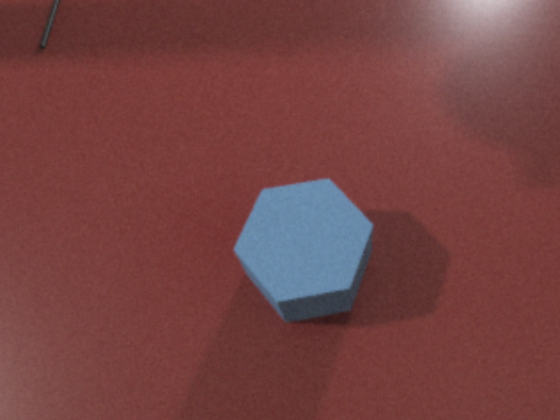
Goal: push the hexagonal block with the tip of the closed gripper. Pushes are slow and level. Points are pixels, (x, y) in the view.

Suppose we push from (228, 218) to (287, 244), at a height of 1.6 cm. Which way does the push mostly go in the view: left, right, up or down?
right

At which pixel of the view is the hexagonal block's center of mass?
(307, 251)

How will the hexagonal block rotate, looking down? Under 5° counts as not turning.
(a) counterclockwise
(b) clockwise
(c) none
c
